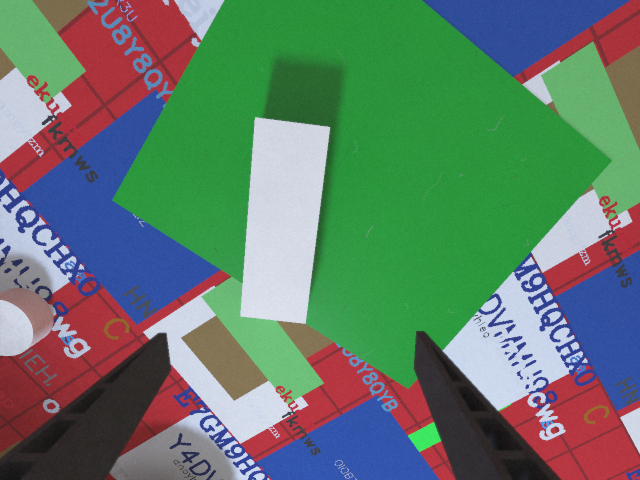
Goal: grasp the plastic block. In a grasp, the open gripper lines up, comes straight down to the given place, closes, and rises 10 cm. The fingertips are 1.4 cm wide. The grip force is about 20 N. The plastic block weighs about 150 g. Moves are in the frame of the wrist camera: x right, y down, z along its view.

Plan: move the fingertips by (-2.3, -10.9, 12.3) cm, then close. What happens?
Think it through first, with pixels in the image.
Open fingertips: (211, 132) and (332, 131)
Their height above the table: 0.6 cm
Way in: clear.
The fingers overlap it by 2.1 cm from their tips.
Width at the pads: 4.5 cm
Once gripped, the pads press on it head-on.
Weight: about 150 g
Center of mass: (284, 223), 6.3 cm horizontally from the middle of where it's gripped
The pads can hold that.
Answer: It's held firmly, and lifts cleanly.

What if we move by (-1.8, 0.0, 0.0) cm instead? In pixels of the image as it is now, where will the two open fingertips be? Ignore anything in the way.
(115, 351) and (361, 350)

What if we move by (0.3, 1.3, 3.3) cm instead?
(209, 358) and (402, 357)

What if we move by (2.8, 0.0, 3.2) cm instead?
(268, 328) and (462, 327)

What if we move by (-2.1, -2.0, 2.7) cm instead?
(145, 281) and (345, 280)

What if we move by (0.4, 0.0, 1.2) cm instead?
(193, 341) and (416, 339)

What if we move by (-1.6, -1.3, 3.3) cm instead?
(162, 297) and (355, 296)
